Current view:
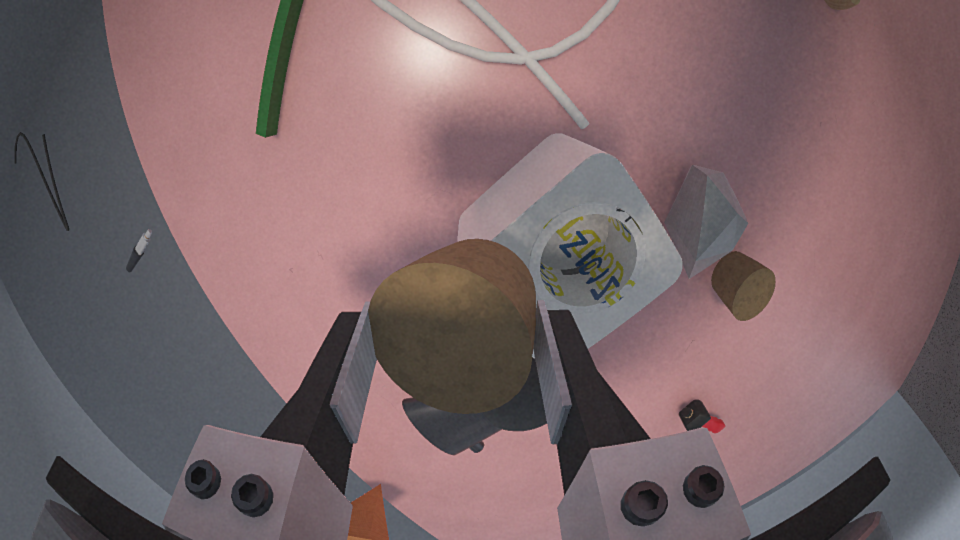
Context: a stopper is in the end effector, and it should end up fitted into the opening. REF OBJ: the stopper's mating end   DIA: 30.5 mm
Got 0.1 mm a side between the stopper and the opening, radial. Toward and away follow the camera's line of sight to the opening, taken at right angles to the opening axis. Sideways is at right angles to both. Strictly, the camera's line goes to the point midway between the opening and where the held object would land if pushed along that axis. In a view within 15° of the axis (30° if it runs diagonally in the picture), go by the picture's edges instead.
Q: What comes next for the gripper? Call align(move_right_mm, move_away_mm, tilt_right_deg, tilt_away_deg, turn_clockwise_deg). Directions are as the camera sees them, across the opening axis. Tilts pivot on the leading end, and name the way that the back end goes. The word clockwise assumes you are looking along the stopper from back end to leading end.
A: align(30.6, 12.6, 12, 14, 0)

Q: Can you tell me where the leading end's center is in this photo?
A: [479, 293]

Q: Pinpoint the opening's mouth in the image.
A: [590, 263]

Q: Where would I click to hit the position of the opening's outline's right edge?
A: [636, 245]

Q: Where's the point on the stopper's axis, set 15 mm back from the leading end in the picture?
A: [460, 321]

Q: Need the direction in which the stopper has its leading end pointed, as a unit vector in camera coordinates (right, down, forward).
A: [0.26, -0.33, 0.91]

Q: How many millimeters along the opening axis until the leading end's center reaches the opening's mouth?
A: 16 mm

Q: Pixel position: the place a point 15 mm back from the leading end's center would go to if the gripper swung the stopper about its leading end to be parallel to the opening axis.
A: [481, 331]

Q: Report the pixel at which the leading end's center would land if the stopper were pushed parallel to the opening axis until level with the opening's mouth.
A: [478, 264]

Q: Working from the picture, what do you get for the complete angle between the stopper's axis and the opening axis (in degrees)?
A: 18
